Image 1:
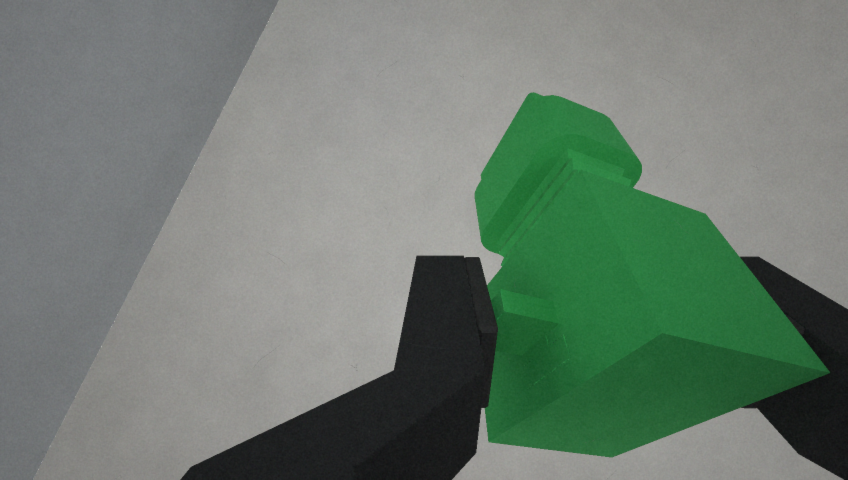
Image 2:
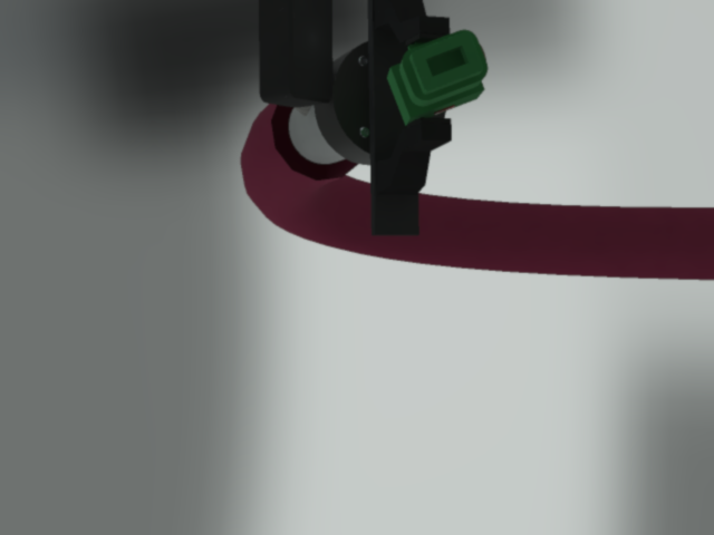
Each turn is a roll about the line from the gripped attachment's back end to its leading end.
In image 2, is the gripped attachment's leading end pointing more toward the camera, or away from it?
Toward
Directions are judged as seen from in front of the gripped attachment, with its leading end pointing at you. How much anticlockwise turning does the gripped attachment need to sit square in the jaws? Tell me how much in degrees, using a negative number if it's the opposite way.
-20
